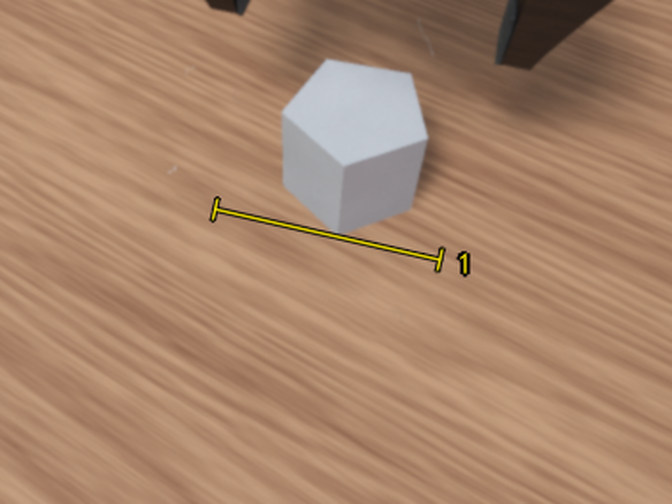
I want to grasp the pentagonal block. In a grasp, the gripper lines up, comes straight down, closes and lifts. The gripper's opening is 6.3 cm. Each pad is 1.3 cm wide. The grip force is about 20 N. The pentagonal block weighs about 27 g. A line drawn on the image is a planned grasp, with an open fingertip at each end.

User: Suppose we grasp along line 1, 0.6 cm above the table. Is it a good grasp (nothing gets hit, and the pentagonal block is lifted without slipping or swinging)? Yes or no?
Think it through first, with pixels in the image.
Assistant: Open fingertips: (215, 209) and (439, 259)
Way in: clear.
The fingers overlap it by 2.6 cm from their tips.
They meet a corner or a slope.
That's too steep for friction to hold.
Answer: No
